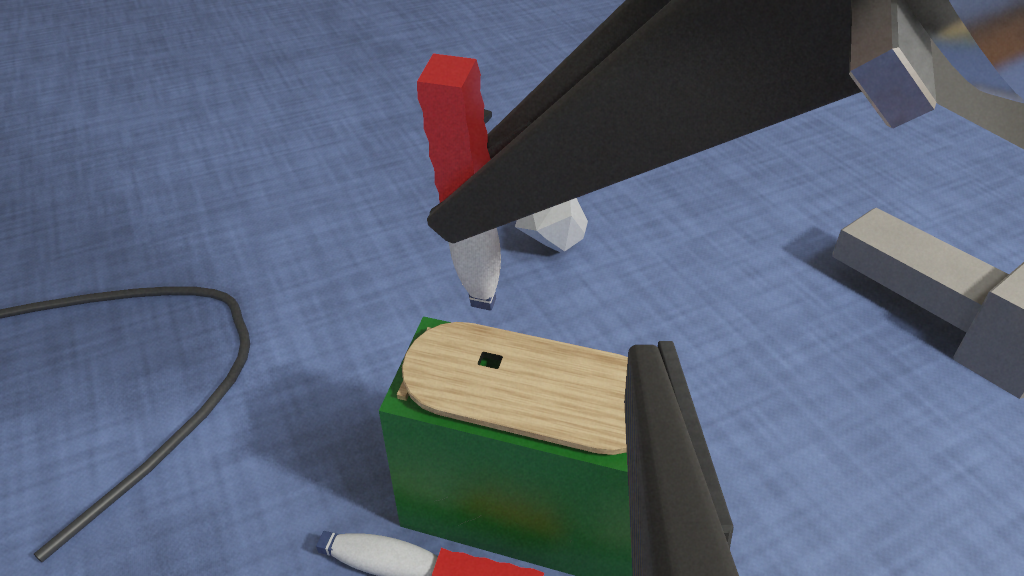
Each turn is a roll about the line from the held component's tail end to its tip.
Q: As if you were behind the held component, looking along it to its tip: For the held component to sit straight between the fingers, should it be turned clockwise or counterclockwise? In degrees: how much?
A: 0.0°
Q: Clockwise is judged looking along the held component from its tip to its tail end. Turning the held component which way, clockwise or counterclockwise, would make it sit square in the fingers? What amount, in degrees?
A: 0.0°
